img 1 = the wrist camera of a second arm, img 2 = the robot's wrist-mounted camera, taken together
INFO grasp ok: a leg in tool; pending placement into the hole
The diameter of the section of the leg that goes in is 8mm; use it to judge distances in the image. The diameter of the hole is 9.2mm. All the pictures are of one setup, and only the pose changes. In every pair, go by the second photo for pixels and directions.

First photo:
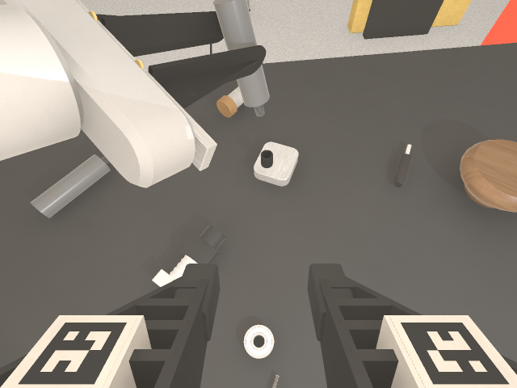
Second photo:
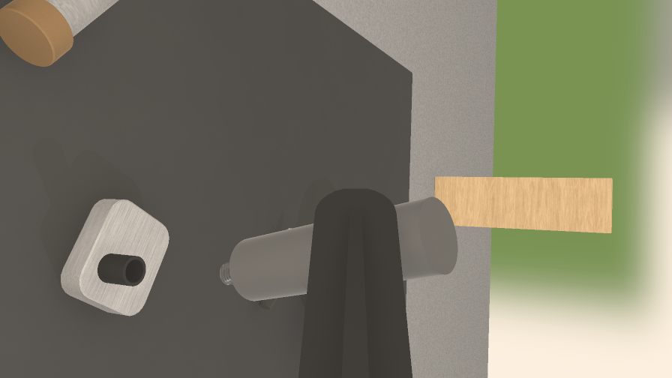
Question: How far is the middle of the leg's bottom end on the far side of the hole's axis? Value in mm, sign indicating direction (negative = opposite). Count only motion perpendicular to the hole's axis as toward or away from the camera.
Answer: -5
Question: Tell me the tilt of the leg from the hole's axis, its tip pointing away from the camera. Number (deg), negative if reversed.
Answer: 13.6
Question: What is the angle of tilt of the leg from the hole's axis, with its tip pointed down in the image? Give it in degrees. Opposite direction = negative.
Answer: 10.8
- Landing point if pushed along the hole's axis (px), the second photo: (125, 262)

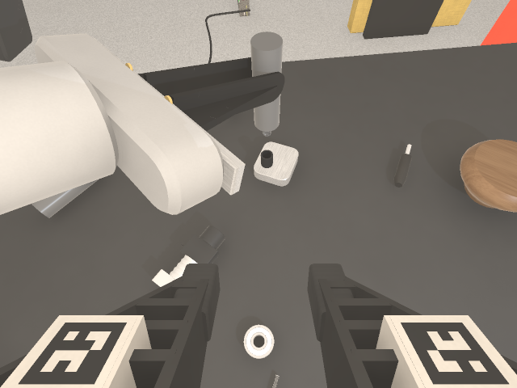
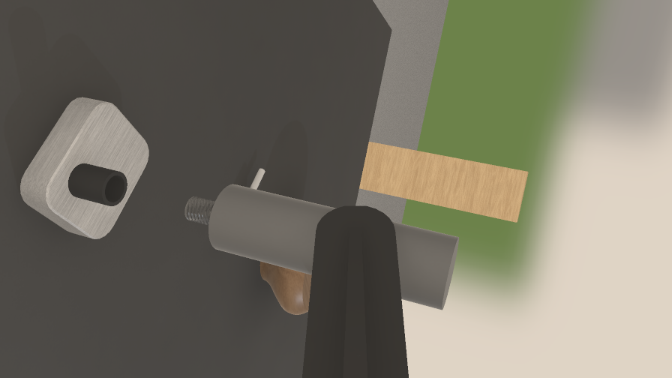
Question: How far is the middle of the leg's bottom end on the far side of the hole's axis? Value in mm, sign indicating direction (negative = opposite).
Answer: 0
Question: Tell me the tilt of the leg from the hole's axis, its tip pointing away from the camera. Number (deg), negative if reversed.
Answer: 0.0
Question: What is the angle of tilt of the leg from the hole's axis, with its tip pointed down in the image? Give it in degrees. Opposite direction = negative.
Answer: 0.0
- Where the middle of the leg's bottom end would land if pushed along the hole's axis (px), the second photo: (115, 188)
